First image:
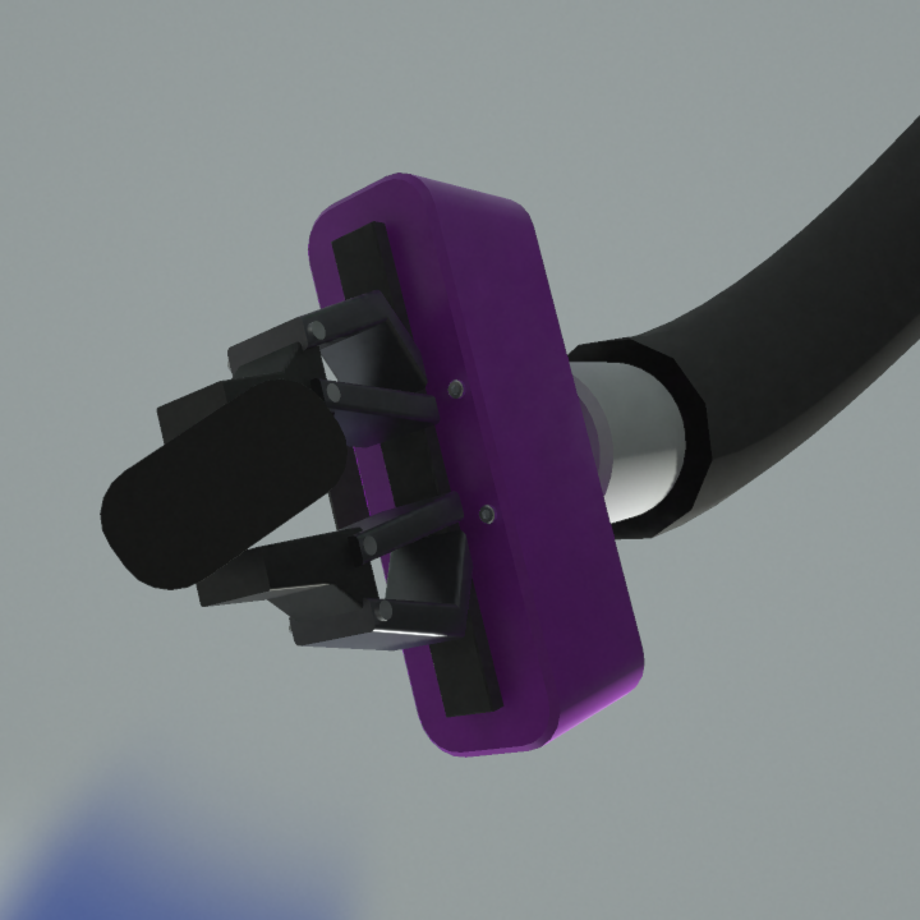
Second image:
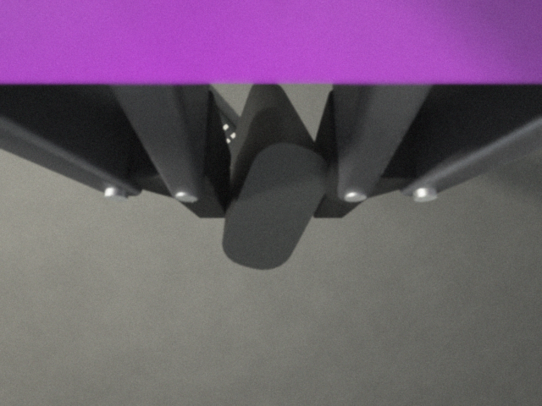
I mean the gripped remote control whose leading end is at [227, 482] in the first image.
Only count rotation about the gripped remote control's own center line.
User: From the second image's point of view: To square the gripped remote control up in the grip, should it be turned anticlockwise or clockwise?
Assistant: anticlockwise
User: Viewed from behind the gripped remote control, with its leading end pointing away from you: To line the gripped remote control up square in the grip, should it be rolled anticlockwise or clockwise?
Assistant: anticlockwise
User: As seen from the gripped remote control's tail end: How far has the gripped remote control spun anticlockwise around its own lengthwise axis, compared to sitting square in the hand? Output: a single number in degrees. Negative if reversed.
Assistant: -22
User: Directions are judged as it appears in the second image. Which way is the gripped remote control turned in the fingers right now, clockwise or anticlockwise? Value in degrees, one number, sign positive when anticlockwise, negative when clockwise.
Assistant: -22
